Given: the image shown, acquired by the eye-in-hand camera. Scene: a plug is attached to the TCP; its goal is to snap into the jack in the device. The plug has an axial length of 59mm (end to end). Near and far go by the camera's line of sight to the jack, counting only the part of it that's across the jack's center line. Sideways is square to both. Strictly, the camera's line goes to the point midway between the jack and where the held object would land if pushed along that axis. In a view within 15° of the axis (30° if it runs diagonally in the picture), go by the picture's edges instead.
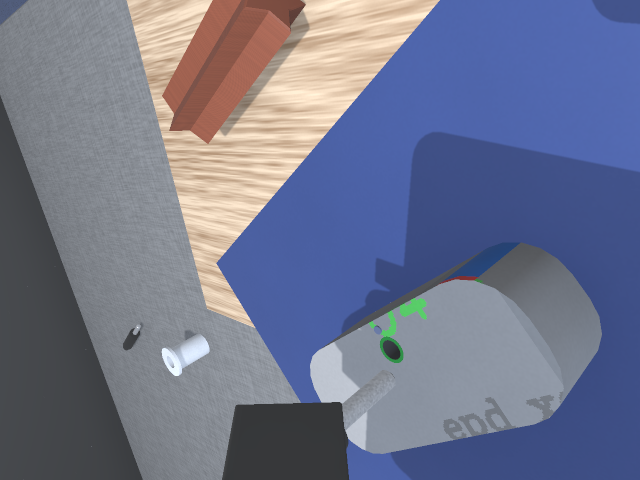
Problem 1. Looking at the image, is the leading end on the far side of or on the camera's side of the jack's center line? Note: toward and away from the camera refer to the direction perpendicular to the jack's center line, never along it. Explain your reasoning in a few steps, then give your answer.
Leading end at (389, 377), jack at (391, 349)
Gap along the axis ≈ 7.4 mm
Pushed straight in, it lands at (410, 359)
Its miss has a component of 8.5 px towards the camera
Scale that way ≈ 2.98 px/mm
Offset = 8.5 / 2.98 = 2.9 mm
Answer: camera's side
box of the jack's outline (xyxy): [382, 340, 400, 359]
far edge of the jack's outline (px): (386, 354)
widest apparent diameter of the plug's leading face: 14 px
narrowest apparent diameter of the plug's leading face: 8 px
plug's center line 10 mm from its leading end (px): (358, 404)
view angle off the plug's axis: 52°
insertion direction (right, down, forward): [0.69, -0.34, 0.64]
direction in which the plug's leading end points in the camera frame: [0.69, -0.34, 0.64]
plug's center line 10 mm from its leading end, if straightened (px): (358, 404)
